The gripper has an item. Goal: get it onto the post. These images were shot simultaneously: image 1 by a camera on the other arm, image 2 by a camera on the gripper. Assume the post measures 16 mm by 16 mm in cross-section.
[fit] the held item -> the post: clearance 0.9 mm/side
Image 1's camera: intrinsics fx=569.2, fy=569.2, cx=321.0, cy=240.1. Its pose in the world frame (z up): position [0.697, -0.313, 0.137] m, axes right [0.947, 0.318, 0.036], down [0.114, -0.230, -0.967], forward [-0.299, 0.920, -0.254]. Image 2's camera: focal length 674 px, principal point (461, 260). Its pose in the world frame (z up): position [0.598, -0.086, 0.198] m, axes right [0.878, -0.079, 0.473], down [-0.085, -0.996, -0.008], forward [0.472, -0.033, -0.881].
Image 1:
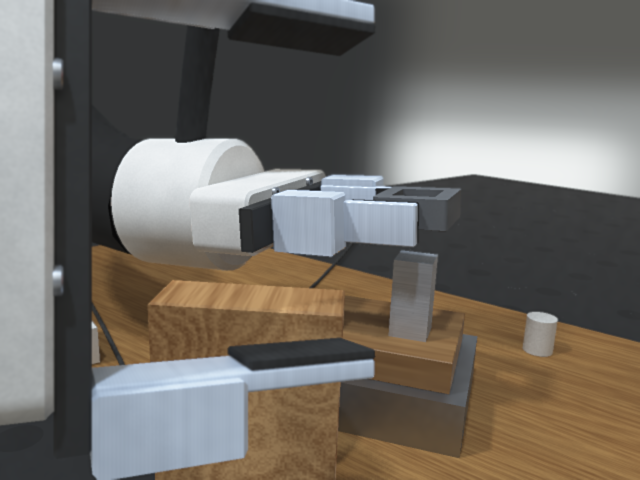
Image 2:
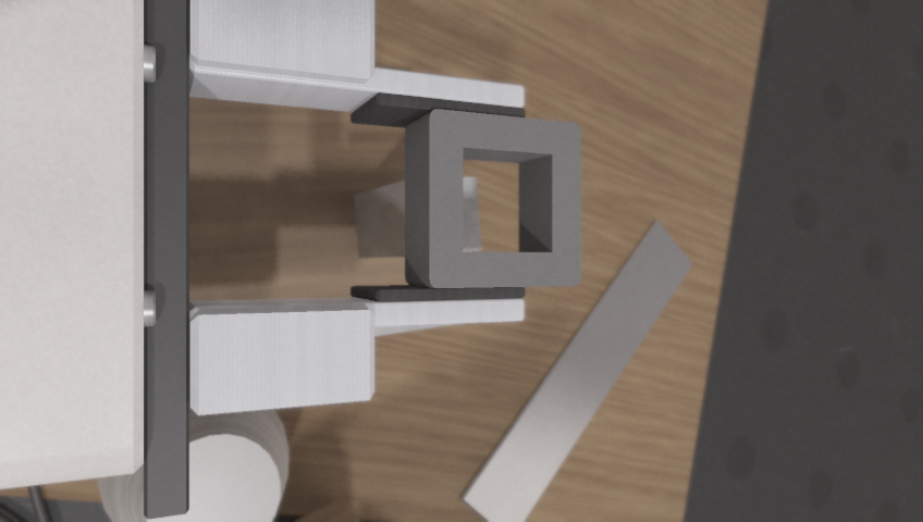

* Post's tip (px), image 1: (416, 257)
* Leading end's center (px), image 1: (417, 221)
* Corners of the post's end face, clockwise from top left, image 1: (401, 250), (437, 254), (432, 264), (393, 259)
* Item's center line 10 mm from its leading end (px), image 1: (418, 198)
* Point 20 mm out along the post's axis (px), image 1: (420, 210)
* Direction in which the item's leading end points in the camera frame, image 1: [0.03, 0.97, 0.24]
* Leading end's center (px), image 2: (478, 206)
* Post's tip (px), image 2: (446, 215)
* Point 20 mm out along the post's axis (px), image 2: (495, 208)
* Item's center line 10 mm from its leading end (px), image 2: (502, 202)
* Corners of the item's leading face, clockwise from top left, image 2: (404, 122), (545, 134), (545, 283), (404, 286)
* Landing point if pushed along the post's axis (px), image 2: (443, 212)
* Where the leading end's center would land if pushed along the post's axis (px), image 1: (415, 256)
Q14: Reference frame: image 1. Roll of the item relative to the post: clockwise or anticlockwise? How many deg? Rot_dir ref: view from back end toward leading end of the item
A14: Clockwise, 5 degrees
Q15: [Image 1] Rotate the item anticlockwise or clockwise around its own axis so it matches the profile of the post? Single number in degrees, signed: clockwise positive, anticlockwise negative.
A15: -5
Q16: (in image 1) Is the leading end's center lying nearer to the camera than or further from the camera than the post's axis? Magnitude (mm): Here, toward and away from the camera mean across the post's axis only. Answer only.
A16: Further, 1 mm
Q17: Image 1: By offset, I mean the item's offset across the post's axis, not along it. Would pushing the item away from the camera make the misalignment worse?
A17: Yes
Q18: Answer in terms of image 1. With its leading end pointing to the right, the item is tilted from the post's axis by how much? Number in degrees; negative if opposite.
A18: 4
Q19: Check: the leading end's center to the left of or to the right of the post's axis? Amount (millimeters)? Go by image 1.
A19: Left, 1 mm
